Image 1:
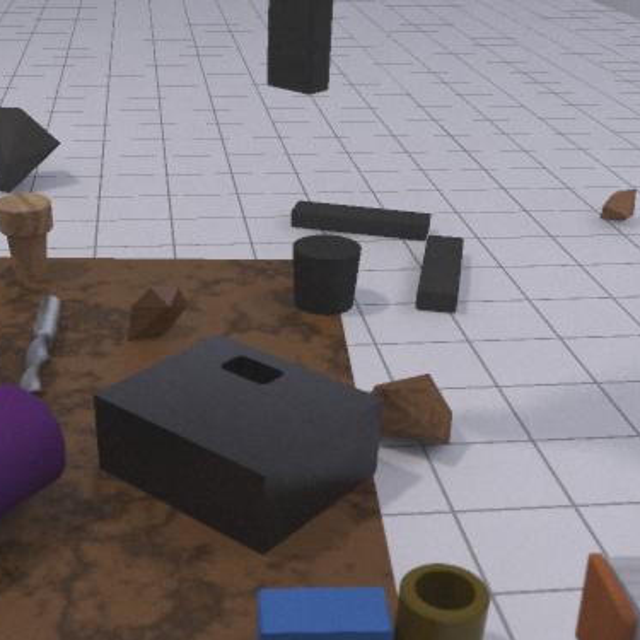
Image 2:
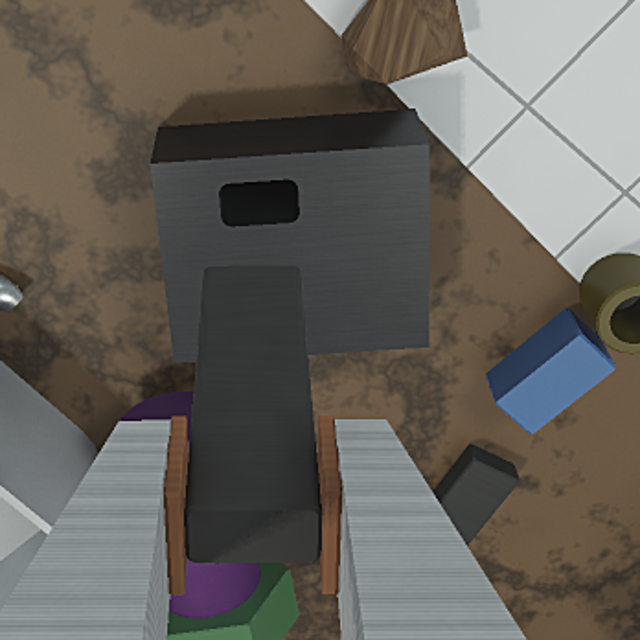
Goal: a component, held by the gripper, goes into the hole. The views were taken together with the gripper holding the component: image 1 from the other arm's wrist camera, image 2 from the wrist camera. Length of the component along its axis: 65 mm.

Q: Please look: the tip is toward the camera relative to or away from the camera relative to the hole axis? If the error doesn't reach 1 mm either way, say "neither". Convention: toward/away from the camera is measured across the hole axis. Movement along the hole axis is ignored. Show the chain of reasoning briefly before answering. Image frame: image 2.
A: Image 2: tip at (252, 288), hole at (259, 203)
Image 1: tip at (297, 87), hole at (252, 369)
Let g be the gap along the axis, d the offset away from image 2's camera, and s the offset to the right in image 2
s ≈ -1.7 mm
In image 2 it looks 14.2 mm out along the axis: 0.39 g + 0.92 d + 0.01 s = 14.2
In image 1 it looks 76.7 mm out along the axis: 0.89 g - 0.34 d - 0.32 s = 76.7
Solving: g = 78.7 mm, d = -17.9 mm
Answer: Toward
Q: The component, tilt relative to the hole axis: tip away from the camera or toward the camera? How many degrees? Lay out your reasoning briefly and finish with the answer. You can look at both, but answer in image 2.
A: Tip at (252, 288)
50 mm back along its center line: (252, 462)
If it were straight, that would be at (252, 462)
The difference has a component of 0.0 px away from the camera
At about 6.28 px/mm, that's 0.0 / 6.28 = 0.0 mm
Its tail end leans asin(0.0 / 50) = 0° that way
Answer: 0°
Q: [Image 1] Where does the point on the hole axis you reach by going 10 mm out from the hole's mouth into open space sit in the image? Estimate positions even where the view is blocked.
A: (252, 340)
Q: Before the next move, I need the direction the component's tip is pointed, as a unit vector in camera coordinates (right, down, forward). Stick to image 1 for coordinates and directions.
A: [-0.01, 0.84, 0.54]
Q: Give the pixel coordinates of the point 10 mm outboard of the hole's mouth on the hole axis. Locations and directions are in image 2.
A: (259, 220)
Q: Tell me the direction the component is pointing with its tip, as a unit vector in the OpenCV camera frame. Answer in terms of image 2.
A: [0.01, -0.47, 0.88]
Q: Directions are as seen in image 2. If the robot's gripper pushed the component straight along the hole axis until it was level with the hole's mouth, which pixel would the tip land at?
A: (251, 131)
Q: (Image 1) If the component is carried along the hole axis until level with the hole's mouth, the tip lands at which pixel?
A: (287, 349)
